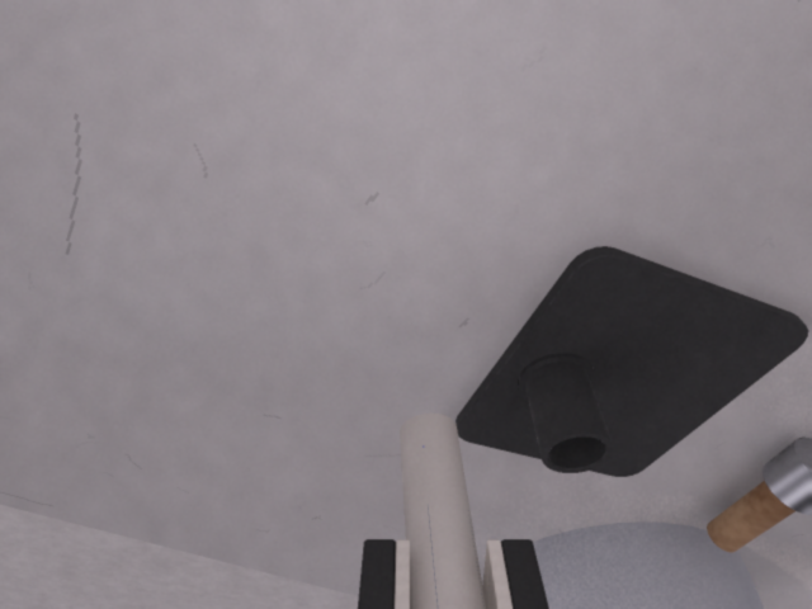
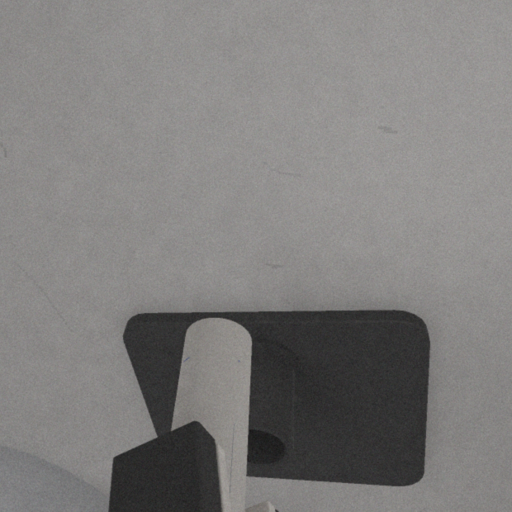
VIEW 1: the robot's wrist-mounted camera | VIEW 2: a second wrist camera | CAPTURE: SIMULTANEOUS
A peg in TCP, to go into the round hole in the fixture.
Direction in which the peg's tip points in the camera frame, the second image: [0.15, -0.61, 0.78]
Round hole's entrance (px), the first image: (577, 454)
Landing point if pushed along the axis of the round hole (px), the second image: (219, 333)
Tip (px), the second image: (218, 339)
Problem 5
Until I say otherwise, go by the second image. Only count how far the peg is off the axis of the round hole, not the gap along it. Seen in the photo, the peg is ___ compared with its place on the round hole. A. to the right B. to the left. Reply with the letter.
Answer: B
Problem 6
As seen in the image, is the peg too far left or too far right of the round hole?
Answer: Too far left
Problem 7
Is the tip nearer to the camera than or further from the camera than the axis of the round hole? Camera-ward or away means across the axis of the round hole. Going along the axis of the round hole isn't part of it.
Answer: Nearer
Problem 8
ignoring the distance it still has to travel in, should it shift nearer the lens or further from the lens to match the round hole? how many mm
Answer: further from the lens, 38.4 mm
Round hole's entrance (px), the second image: (255, 448)
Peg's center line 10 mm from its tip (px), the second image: (214, 382)
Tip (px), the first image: (428, 431)
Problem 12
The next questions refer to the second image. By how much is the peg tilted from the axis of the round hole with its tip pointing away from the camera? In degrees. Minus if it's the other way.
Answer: -3
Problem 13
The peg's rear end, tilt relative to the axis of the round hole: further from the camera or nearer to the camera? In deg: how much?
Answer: 3° further
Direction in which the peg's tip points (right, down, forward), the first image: [-0.07, -0.65, 0.76]
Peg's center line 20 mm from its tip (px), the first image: (437, 514)
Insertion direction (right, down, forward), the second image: [0.19, -0.56, 0.81]
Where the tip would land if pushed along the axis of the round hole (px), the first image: (428, 425)
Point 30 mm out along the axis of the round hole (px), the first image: (614, 582)
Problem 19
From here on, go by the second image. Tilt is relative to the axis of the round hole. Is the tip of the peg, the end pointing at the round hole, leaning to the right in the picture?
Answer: No
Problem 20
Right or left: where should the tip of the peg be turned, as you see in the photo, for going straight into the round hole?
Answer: right
